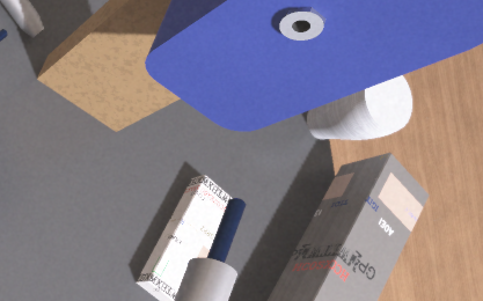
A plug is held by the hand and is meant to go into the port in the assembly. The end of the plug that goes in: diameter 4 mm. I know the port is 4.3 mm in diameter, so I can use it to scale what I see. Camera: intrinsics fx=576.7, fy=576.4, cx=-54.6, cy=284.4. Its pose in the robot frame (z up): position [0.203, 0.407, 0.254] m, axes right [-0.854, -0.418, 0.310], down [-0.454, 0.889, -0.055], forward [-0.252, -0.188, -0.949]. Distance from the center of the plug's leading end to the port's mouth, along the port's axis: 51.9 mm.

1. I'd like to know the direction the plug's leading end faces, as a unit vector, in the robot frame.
[0.00, -1.00, 0.00]
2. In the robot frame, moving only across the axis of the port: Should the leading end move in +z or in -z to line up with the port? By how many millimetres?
-z, 0.8 mm
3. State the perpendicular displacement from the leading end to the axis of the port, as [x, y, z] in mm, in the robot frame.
[0.0, 0.0, -0.8]
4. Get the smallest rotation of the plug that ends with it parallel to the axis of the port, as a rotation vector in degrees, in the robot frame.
[0, 0, 0]
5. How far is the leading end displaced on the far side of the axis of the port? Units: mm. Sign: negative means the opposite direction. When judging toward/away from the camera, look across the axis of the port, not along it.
-0.7
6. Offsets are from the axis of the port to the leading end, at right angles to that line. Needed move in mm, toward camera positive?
-0.7 mm
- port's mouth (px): [301, 26]
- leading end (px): [237, 201]
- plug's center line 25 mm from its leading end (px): [202, 295]
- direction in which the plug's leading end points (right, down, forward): [0.42, -0.89, 0.19]
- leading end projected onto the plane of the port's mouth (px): [303, 24]
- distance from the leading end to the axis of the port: 0.8 mm
